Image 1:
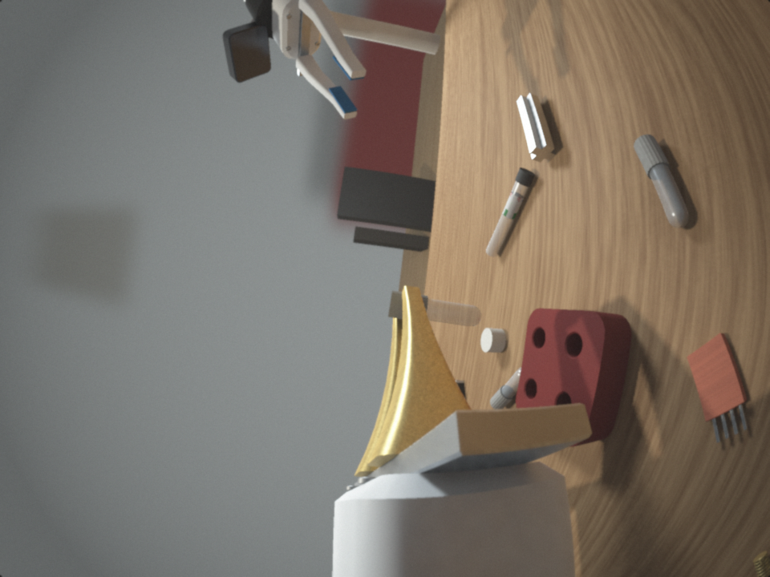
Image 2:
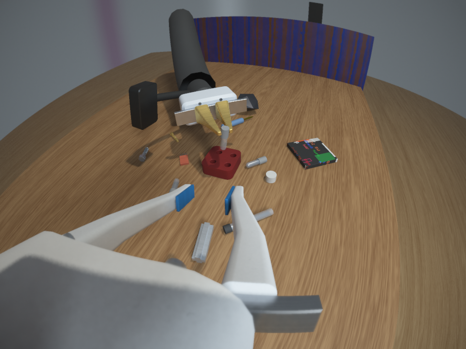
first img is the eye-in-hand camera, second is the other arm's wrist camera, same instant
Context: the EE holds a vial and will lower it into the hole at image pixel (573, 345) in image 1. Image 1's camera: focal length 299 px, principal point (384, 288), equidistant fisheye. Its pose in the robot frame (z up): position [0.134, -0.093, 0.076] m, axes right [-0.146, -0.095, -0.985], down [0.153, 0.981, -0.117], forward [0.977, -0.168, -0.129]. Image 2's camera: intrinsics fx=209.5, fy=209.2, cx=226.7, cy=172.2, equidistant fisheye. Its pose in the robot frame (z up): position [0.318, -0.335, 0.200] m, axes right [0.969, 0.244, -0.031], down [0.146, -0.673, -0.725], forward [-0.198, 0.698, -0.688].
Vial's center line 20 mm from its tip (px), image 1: (434, 310)
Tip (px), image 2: (222, 149)
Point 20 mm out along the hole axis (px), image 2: (211, 151)
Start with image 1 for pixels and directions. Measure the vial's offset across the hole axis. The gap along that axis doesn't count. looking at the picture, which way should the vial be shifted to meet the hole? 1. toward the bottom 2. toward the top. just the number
1
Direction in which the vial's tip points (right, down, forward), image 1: [0.99, 0.15, -0.03]
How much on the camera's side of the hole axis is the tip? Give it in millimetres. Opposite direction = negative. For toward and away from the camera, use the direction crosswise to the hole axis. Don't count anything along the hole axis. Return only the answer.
-21.5
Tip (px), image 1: (480, 317)
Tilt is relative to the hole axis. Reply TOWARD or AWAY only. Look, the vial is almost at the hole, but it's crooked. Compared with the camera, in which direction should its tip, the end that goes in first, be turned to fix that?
AWAY
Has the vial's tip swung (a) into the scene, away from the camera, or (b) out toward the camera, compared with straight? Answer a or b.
b
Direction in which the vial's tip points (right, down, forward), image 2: [-0.10, 0.65, 0.75]
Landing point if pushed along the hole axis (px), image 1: (544, 323)
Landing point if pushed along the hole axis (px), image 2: (223, 167)
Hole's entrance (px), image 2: (212, 161)
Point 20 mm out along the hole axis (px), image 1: (536, 343)
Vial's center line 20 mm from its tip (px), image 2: (224, 138)
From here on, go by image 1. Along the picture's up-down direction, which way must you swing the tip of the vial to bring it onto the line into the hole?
Upward
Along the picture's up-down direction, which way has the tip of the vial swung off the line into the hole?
Downward
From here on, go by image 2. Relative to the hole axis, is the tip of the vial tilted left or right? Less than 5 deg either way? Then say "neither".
Left
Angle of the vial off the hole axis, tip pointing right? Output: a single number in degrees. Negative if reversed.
-6.8
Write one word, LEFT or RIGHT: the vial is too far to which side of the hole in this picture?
RIGHT
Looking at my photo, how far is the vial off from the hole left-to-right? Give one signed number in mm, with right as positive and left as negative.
+16.4 mm
